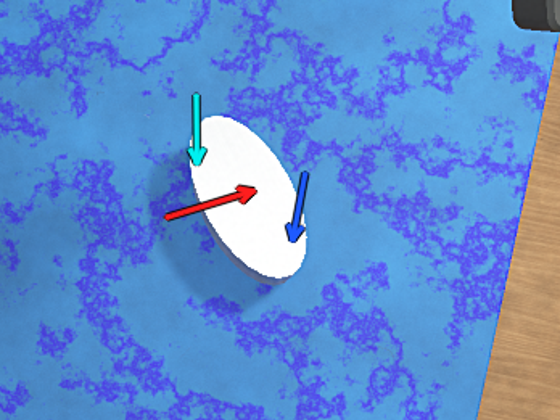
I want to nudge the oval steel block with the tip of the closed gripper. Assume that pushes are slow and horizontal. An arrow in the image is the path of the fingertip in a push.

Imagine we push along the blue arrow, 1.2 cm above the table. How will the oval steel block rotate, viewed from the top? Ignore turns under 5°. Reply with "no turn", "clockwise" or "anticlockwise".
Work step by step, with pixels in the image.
The push goes from (305, 173) to (292, 239).
In the image, it goes mostly down.
The center of mass is at (246, 204).
The push's line passes right of the center of mass.
Pushing down, right of the center of mass, turns it clockwise.
Answer: clockwise
